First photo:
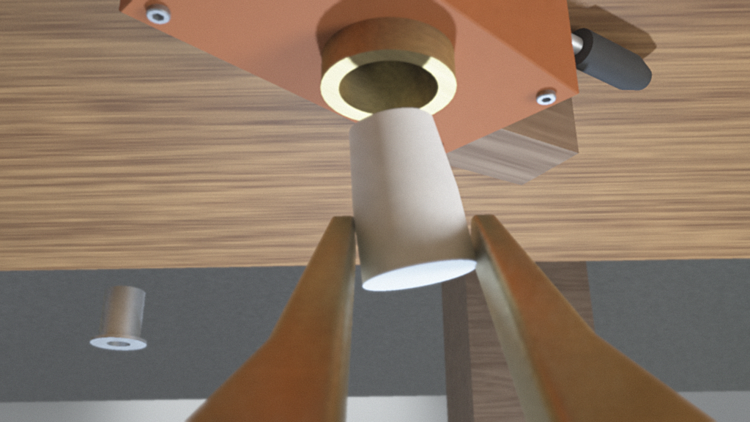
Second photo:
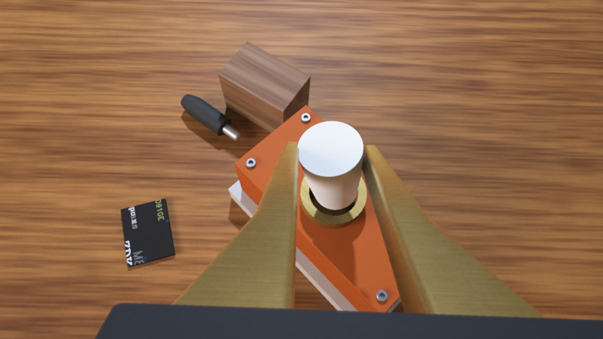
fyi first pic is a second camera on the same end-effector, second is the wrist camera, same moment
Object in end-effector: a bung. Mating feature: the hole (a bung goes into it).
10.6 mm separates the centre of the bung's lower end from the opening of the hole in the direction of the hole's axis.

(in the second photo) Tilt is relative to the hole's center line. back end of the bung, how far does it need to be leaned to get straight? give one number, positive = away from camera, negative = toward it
-5°
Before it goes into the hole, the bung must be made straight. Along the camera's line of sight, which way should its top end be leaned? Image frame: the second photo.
Toward the camera
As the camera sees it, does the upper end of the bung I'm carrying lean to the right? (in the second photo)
No
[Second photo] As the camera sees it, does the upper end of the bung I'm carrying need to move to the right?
Yes
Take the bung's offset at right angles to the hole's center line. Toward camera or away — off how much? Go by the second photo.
3.1 mm toward the camera.
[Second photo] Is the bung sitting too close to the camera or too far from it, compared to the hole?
Too close
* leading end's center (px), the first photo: x=390, y=126
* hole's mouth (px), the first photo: x=388, y=89
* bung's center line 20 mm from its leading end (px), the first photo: x=409, y=222
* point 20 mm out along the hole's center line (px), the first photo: x=390, y=176
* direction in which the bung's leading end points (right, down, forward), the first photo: [-0.18, -0.95, 0.27]
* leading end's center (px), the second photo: x=335, y=190
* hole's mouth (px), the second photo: x=333, y=191
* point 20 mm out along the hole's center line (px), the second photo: x=338, y=174
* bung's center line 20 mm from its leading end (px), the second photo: x=332, y=164
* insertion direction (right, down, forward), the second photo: [-0.03, 0.39, 0.92]
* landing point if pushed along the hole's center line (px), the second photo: x=333, y=198
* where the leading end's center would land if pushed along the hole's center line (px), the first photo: x=389, y=81
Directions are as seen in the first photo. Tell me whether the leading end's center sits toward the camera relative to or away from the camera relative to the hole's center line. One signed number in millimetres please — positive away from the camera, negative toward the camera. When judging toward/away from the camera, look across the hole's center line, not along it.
-3.1
